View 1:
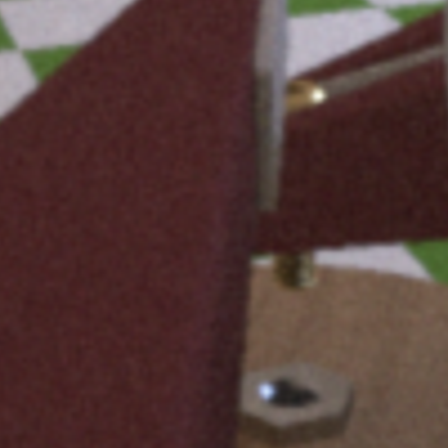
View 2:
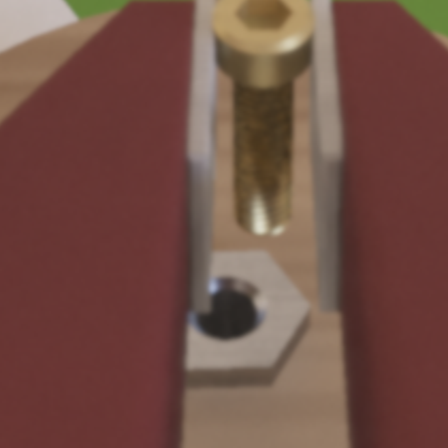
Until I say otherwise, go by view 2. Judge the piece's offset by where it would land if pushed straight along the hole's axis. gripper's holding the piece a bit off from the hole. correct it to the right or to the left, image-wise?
to the left

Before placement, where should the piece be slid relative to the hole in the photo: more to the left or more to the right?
It should be slid more to the left.
